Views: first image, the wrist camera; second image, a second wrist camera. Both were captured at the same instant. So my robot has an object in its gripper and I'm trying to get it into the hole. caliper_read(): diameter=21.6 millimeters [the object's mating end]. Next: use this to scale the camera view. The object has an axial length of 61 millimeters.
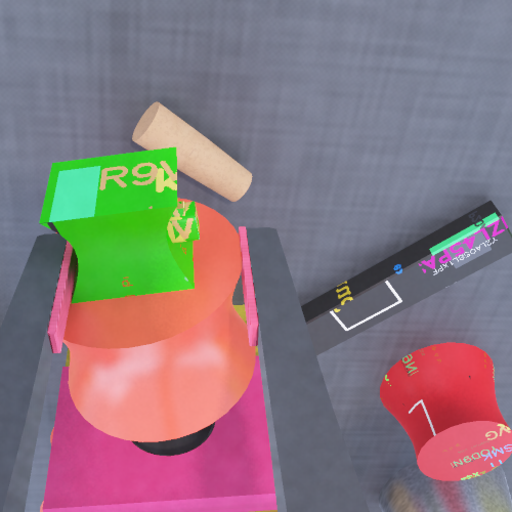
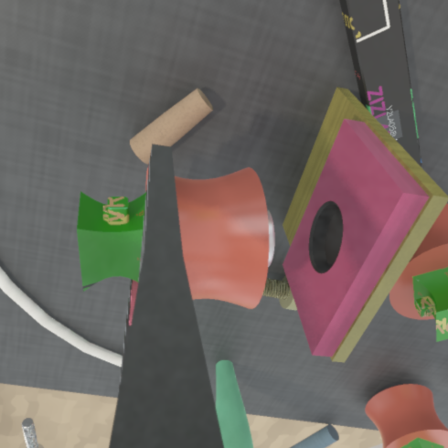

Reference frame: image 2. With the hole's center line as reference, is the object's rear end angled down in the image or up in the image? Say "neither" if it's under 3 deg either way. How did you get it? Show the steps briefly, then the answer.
Leading end at (264,237)
50 mm back along its center line: (115,241)
If it were straight, that would be at (116,218)
The difference has a component of 22.2 px down in the image
At about 3.09 px/mm, that's 22.2 / 3.09 = 7.2 mm
Its rear end leans asin(7.2 / 50) = 8° that way, so its leading end points up in the image
So: down
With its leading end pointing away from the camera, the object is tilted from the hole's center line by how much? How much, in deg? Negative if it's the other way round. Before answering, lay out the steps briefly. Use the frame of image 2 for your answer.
If it were straight, the object would be seen about 72° from end-on
It's seen about 72° from end-on
Its rear end leans 72 - 72 = 0°
So: 0
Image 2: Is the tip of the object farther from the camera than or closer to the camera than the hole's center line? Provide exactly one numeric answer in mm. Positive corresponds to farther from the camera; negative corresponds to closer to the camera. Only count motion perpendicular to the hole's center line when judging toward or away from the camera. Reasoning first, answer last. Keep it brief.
Image 2: leading end at (264,237), hole at (324,237)
Image 1: leading end at (165,375), hole at (169,417)
Let g be the gap along the axis, d the offset away from image 2's camera, and s the offset downward in image 2
s ≈ 3.0 mm
In image 2 it looks 19.3 mm out along the axis: 0.9 g + 0.43 d = 19.3
In image 1 it looks -0.2 mm across the axis (right is positive): -0.53 d - 0.85 s = -0.2
Solving: g = 23.6 mm, d = -4.4 mm
So: -4.4
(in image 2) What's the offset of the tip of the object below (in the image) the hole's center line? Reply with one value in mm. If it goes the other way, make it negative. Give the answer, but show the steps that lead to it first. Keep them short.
Leading end at (264,237), hole at (324,237)
Gap along the axis ≈ 23.5 mm
Pushed straight in, it lands at (329,246)
Its miss has a component of 8.4 px down in the image
Scale that way ≈ 2.83 px/mm
Offset = 8.4 / 2.83 = 3.0 mm
So: +3.0
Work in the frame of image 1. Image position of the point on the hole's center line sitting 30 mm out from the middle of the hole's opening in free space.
(163,342)
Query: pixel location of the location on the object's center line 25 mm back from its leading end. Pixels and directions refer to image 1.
(147,308)
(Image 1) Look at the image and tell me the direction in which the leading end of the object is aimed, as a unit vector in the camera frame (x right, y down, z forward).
[0.12, 0.70, 0.70]
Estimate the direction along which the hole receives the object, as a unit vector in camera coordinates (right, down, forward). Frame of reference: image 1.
[0.00, 0.77, 0.64]
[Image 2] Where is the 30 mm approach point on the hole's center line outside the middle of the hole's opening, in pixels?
(244,226)
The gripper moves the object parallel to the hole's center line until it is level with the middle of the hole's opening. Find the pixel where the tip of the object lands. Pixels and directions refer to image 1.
(170,432)
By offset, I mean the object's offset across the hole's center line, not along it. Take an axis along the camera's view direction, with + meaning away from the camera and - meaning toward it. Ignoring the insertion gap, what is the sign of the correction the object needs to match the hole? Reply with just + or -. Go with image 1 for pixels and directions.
+
